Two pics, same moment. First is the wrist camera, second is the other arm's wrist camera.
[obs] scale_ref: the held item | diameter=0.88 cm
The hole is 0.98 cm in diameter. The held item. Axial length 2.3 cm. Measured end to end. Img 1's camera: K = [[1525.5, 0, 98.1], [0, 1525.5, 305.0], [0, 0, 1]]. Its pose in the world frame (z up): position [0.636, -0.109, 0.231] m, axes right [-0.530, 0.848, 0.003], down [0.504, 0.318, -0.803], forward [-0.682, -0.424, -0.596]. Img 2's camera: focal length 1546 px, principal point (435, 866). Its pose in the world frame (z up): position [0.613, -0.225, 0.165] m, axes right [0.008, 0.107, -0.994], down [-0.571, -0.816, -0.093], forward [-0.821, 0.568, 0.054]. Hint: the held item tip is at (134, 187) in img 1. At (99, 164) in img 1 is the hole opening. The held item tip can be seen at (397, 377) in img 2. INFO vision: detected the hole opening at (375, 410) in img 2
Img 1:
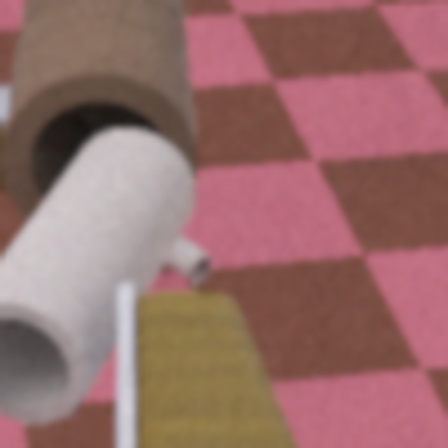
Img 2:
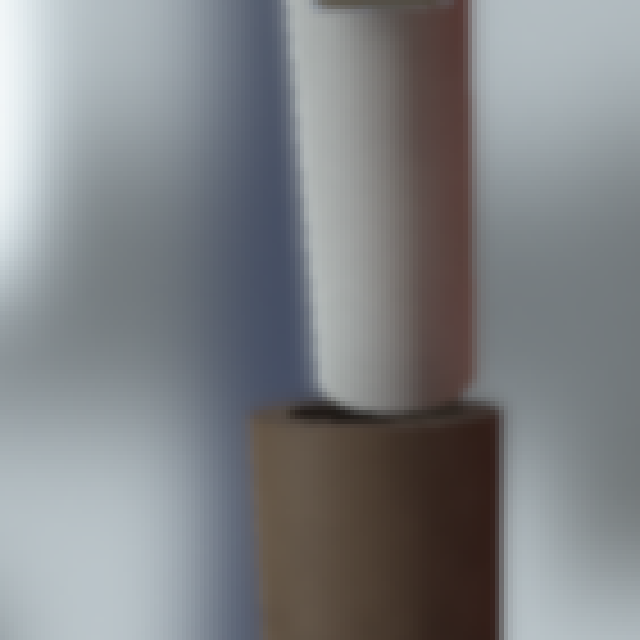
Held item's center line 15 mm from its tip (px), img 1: (62, 297)
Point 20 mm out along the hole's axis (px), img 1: (94, 318)
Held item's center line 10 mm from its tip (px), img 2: (388, 190)
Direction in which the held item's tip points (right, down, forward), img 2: [0.03, 0.75, 0.66]
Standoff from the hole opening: 1.5 mm
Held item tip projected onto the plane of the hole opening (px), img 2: (398, 404)
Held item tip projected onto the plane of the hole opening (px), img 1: (134, 177)
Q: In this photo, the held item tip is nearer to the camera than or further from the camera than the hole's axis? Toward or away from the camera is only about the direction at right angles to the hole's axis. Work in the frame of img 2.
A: Further
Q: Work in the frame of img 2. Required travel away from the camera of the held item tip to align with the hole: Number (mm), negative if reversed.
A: -2.3
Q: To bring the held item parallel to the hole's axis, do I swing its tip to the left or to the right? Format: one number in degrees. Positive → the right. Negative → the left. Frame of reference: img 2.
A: -1
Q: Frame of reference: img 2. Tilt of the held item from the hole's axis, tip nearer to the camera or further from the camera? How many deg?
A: Further, 18°
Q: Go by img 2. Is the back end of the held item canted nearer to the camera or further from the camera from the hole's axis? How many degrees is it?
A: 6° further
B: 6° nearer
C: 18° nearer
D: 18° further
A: C
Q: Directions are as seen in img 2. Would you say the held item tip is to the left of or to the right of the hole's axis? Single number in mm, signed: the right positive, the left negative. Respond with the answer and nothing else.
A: 1.2
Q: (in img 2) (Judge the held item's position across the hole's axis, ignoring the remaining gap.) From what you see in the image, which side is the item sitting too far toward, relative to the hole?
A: The right
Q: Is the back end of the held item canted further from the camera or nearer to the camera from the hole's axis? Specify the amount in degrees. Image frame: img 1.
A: Further, 1°
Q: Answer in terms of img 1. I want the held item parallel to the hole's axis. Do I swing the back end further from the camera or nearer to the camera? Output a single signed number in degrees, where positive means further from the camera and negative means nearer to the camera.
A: -1
